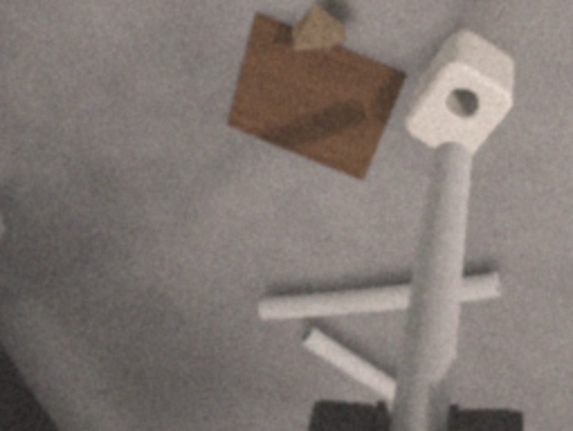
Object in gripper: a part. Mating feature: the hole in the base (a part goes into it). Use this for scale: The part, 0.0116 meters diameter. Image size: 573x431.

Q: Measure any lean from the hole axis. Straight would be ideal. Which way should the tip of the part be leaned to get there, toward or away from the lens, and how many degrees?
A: Toward the lens, 2.2°
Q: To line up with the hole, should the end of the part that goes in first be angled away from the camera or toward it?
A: toward
